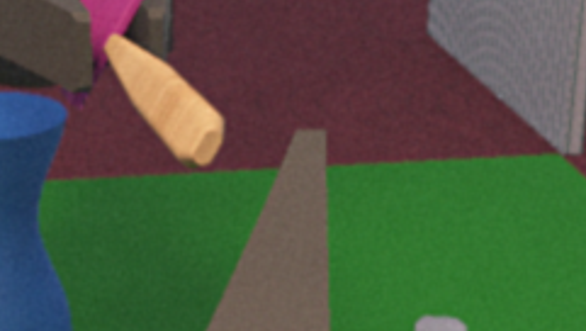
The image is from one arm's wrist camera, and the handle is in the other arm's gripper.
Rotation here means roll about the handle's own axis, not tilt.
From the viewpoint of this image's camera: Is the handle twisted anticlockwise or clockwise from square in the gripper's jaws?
Clockwise
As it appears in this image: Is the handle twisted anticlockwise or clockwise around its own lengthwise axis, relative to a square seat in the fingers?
Clockwise
